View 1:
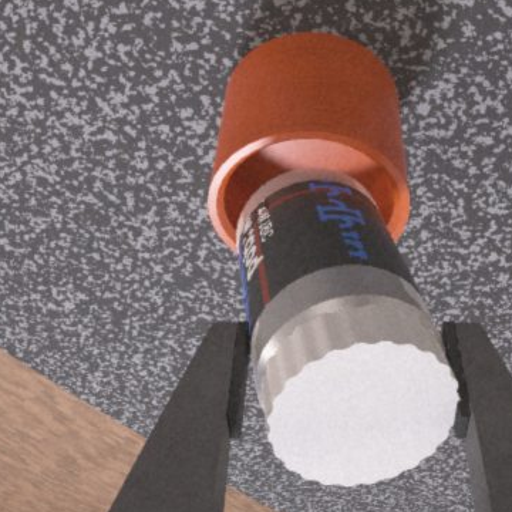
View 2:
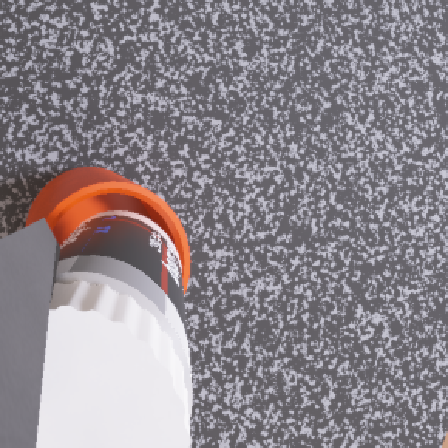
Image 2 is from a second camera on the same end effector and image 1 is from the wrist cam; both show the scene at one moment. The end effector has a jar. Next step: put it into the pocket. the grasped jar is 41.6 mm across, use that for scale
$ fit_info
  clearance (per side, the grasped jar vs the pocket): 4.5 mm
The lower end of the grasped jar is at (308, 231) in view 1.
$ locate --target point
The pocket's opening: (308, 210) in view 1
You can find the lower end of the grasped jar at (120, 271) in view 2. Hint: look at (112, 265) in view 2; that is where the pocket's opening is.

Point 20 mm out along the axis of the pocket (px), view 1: (307, 261)
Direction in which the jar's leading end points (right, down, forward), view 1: [-0.17, -0.57, 0.81]
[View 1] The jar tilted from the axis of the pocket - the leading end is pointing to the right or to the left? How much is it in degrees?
Left, 9 deg
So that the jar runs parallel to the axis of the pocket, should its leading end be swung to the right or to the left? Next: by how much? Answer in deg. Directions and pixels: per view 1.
Right, 9 deg
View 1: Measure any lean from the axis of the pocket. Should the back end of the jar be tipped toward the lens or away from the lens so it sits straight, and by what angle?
Away from the lens, 18°
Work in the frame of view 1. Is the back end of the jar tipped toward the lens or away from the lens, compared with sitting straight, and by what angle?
Toward the lens, 18°
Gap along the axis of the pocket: 7.6 mm
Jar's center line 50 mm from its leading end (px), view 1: (339, 334)
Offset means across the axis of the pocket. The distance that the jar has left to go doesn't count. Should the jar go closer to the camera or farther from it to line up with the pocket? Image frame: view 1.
Closer
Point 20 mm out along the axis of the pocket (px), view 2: (126, 286)
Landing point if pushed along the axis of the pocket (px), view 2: (115, 264)
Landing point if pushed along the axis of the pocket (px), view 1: (308, 212)
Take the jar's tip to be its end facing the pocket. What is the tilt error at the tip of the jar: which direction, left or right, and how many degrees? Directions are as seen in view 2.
Right, 20°
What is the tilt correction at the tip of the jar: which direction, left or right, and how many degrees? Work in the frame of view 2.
Left, 20°
